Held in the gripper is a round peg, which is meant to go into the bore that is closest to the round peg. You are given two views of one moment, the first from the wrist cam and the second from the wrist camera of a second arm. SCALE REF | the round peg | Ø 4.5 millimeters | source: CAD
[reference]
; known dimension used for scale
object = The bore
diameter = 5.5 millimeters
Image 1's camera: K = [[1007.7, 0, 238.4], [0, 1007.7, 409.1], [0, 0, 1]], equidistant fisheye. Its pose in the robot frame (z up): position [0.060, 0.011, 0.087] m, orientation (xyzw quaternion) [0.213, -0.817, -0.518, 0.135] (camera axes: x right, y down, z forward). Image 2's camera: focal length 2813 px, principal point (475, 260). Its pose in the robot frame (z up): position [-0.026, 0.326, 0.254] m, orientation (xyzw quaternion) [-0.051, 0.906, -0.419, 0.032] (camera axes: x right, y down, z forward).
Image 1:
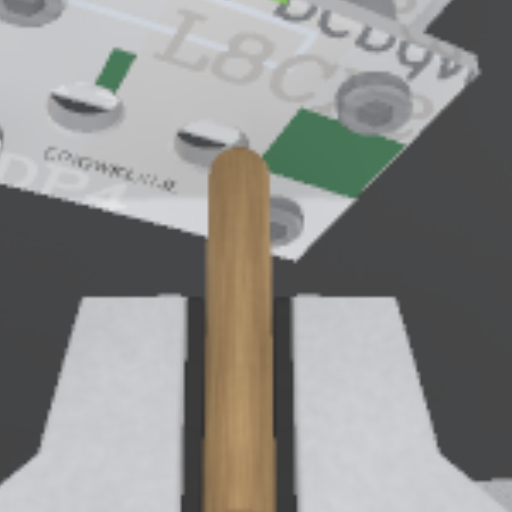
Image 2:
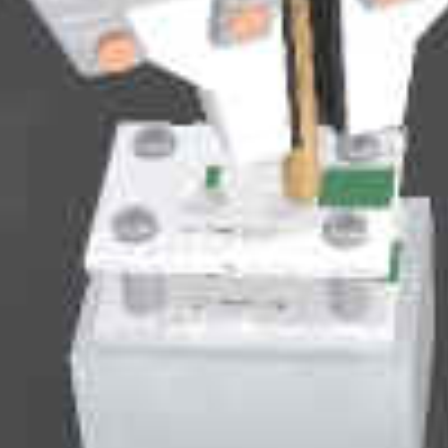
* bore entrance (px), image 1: (209, 147)
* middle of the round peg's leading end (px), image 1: (238, 154)
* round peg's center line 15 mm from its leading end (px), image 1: (238, 323)
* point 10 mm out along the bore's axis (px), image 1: (207, 255)
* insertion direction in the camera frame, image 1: [0.00, -0.90, 0.43]
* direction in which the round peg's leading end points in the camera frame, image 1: [0.00, -0.90, 0.43]
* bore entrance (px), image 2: (284, 202)
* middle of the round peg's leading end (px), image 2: (302, 199)
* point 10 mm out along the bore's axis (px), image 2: (279, 137)
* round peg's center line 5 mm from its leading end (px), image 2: (300, 167)
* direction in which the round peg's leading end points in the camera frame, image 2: [0.02, 0.76, 0.65]
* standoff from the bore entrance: 0.2 mm
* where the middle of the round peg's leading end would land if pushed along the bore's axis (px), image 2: (303, 200)
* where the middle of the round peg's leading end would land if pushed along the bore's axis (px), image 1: (238, 152)
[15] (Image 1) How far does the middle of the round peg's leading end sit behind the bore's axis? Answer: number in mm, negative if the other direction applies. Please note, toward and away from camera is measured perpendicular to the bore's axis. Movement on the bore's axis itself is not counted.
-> +0.6
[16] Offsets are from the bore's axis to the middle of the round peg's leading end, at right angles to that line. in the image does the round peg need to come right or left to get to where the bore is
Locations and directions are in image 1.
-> left
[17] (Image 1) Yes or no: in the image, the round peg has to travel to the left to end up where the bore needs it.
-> Yes
